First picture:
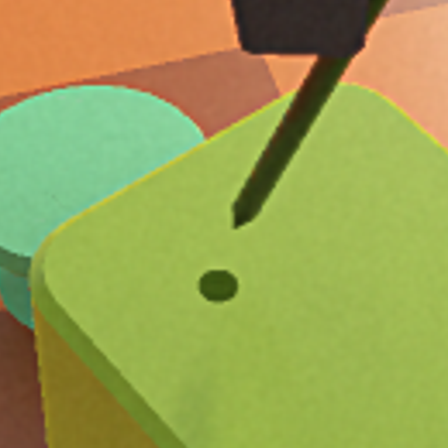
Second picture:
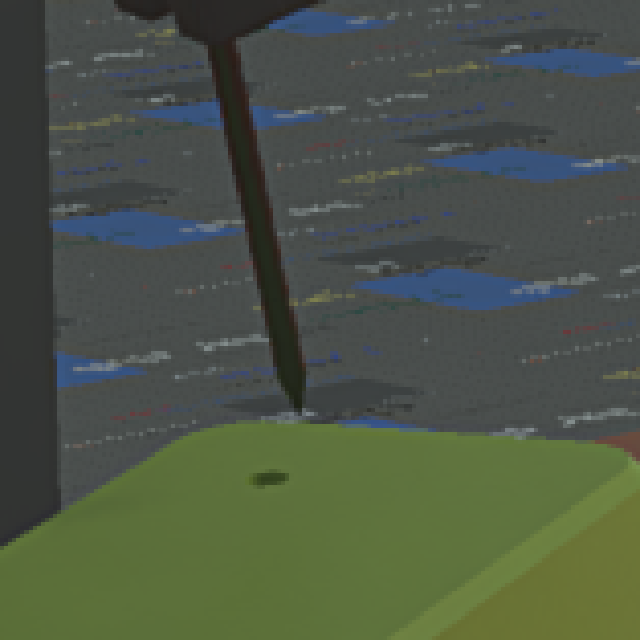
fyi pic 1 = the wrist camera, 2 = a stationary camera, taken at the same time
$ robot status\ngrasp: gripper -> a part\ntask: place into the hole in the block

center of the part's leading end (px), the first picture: x=234, y=227
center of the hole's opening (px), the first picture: x=218, y=285
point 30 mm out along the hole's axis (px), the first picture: x=227, y=33
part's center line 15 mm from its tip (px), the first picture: x=285, y=142
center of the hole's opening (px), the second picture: x=266, y=478
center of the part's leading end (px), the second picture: x=299, y=412
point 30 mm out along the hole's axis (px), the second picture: x=233, y=81
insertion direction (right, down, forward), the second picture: [0.05, 0.97, 0.22]
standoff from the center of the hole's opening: 4.8 mm
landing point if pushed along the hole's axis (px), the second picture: x=305, y=476
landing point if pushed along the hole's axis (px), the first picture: x=233, y=262
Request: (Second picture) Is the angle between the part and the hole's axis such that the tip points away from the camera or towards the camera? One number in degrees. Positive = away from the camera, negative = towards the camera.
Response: +16
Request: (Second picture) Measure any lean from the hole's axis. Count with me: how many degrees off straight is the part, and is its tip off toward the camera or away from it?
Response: 16 degrees, away from the camera.
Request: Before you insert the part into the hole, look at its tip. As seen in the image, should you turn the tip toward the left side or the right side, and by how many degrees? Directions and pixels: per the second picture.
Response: The left side, 6 degrees
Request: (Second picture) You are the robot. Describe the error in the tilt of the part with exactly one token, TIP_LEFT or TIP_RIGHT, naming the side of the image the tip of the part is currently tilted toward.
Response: TIP_RIGHT
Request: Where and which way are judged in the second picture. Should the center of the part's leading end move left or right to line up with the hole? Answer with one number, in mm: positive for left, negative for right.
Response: +2.7
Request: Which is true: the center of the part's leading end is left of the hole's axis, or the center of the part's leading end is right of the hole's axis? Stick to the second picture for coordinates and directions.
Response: right
